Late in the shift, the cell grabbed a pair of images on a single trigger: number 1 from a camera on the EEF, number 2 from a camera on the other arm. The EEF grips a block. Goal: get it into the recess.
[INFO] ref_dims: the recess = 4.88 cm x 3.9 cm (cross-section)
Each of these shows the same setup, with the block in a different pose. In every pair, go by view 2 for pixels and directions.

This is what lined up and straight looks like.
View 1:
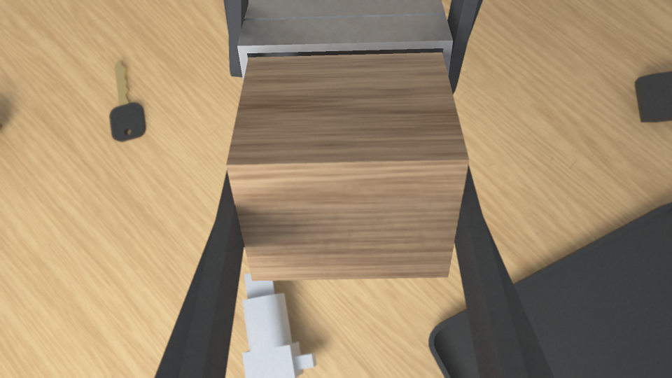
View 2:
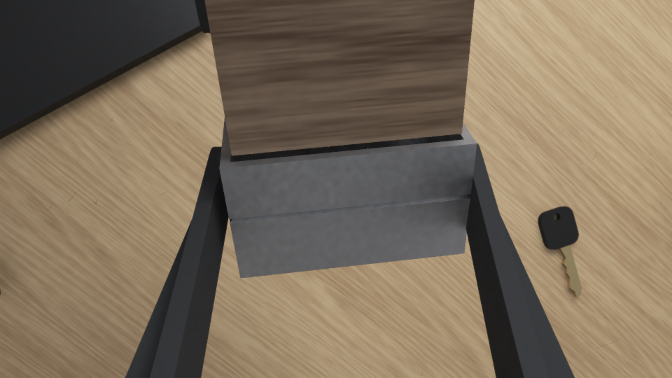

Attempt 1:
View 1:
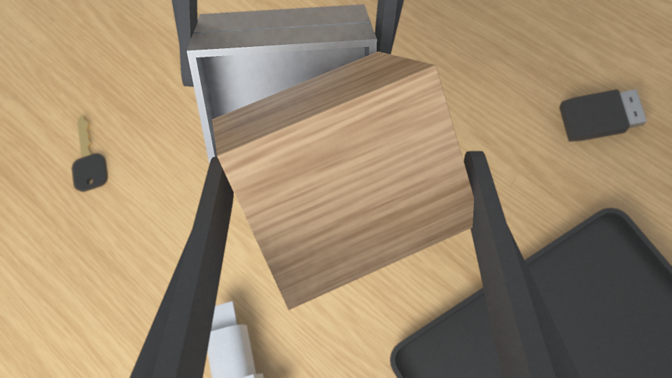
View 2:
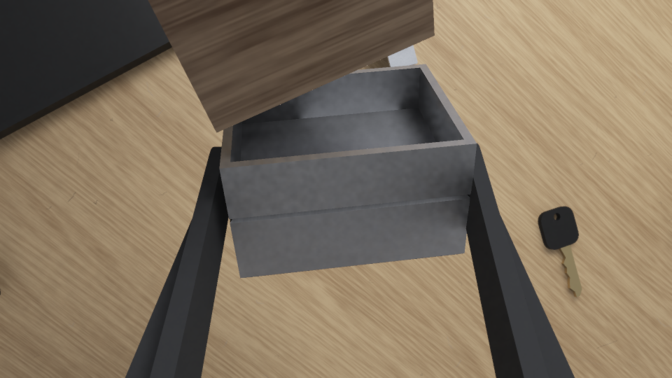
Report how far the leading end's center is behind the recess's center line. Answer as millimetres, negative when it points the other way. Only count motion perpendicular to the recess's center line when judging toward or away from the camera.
+1.4
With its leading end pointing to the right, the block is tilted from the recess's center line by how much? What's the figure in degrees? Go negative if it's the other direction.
+8.7
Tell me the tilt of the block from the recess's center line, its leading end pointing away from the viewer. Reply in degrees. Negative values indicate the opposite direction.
+18.5
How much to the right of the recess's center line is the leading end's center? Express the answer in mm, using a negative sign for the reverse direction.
-8.8
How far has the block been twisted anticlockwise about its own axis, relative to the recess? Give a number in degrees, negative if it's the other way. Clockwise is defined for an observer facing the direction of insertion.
+15.4
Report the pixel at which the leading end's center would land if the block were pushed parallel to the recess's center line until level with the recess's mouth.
[300, 108]
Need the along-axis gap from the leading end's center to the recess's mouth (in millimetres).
18.3

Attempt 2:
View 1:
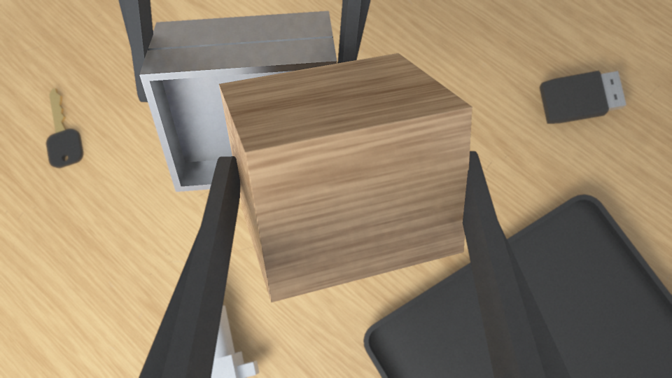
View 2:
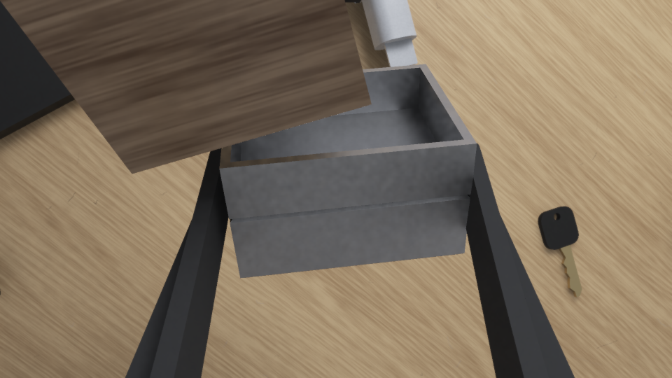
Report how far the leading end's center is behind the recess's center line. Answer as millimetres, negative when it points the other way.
-6.2
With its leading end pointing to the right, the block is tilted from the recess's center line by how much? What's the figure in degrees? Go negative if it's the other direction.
+12.8
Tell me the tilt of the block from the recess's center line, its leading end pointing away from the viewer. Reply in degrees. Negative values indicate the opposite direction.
+12.6
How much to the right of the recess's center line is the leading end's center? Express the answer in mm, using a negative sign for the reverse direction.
-19.8
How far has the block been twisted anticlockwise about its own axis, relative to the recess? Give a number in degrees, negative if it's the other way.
0.0
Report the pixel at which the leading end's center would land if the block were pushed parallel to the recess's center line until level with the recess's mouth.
[252, 128]
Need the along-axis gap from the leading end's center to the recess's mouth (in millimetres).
11.4

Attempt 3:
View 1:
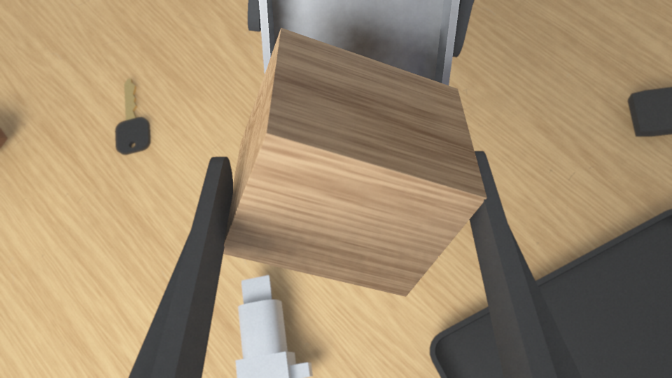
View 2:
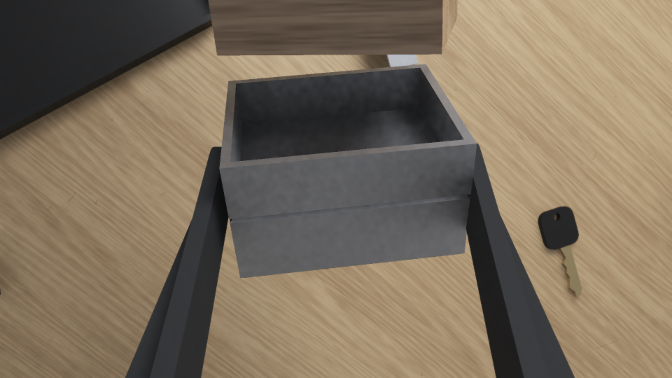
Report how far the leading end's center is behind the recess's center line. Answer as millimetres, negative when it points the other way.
+8.9
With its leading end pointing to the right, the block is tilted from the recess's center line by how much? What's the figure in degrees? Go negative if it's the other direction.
+1.4
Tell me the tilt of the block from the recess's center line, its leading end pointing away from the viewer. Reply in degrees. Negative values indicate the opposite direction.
-8.5
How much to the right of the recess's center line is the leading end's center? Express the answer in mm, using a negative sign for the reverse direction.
+2.7
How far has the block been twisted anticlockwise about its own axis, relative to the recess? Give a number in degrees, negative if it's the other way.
-21.2
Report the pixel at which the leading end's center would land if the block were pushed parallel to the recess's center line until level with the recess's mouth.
[348, 91]
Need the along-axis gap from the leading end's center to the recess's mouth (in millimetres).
14.3
